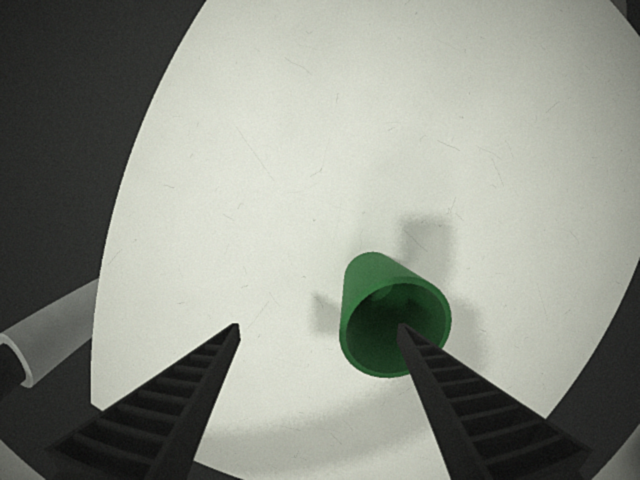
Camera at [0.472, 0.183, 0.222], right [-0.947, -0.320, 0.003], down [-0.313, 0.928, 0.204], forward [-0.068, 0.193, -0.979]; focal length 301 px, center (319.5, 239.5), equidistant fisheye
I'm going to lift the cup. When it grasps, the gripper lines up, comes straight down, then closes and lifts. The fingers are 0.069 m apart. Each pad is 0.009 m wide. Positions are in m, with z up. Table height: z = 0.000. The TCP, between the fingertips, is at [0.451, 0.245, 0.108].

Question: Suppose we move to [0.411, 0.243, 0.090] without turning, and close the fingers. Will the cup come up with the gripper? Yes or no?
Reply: No

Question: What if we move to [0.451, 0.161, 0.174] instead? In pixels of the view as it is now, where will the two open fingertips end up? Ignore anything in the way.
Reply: [269, 91] and [594, 133]

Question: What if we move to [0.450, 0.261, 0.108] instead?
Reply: [235, 361] and [385, 362]

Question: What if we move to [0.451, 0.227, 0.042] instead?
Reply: [272, 256] and [382, 256]

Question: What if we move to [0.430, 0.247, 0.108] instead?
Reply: [284, 351] and [434, 346]

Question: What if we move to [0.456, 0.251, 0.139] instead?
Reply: [205, 380] and [397, 384]

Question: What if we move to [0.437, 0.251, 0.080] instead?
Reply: [274, 324] and [403, 322]

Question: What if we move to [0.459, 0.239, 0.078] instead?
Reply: [242, 290] and [375, 290]

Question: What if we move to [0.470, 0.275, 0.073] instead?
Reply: [213, 333] and [330, 337]
